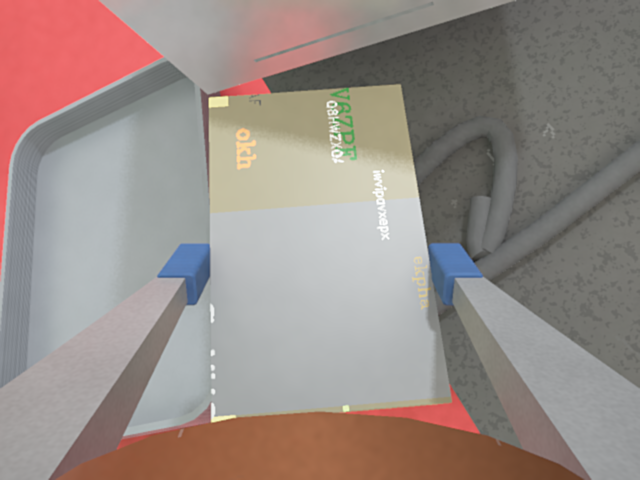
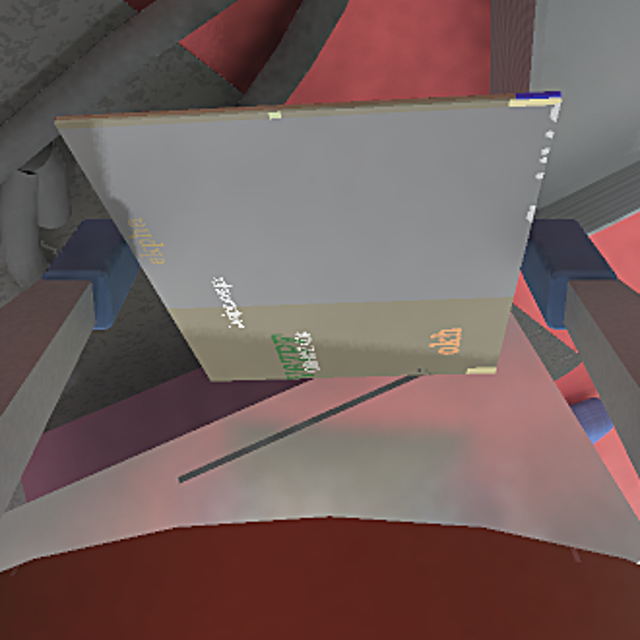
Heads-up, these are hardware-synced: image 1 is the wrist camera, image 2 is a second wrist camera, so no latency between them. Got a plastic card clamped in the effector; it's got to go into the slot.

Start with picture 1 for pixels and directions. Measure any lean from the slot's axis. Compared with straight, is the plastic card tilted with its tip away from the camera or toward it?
It's tilted with its tip away from the camera.

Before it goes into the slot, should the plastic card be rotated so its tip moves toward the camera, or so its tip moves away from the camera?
It should be rotated so its tip moves toward the camera.

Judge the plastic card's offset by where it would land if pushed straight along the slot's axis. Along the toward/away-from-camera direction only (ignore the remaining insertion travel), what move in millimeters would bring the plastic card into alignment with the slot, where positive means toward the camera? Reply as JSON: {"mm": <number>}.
{"mm": 4.3}

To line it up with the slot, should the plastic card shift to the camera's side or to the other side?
the camera's side

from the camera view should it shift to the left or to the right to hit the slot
to the right

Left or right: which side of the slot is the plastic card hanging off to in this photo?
left

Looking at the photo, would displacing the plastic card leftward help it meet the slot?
No

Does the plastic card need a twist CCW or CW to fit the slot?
It needs a 24° twist CCW.

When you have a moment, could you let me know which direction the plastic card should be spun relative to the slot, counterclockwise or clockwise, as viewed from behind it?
Counterclockwise

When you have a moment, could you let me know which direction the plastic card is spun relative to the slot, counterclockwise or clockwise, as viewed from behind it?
Clockwise

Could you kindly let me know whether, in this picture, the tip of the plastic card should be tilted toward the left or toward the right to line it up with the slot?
The tip should be tilted toward the right.
